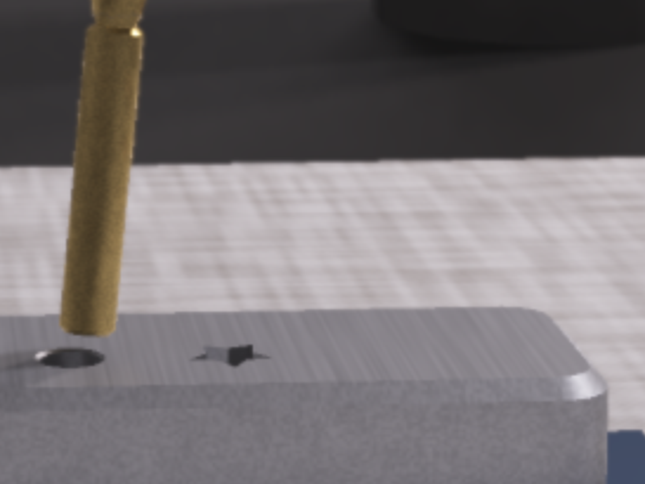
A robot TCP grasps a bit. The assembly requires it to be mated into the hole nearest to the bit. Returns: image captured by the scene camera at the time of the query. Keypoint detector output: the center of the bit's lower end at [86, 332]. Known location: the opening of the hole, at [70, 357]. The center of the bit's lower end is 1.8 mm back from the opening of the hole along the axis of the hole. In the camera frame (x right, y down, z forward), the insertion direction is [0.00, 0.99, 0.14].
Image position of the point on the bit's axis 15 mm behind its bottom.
[102, 163]
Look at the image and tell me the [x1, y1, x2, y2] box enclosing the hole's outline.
[37, 348, 102, 367]
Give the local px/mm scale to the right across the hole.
11.4
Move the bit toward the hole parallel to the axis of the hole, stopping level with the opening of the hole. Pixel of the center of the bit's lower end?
[86, 352]
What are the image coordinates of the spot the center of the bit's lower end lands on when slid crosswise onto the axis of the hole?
[70, 338]
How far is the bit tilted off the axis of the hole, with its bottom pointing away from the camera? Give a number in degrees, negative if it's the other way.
-6.9
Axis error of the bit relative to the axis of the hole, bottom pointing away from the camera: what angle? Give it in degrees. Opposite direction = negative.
-6.9
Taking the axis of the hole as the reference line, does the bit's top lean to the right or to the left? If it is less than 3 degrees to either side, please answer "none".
right
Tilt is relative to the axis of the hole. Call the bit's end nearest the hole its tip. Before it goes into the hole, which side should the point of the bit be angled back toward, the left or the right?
It should be angled back toward the right.
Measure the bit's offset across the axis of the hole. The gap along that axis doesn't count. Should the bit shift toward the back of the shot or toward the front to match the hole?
Toward the front
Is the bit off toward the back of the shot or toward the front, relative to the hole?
Toward the back
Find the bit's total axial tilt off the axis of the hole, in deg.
8.8 degrees
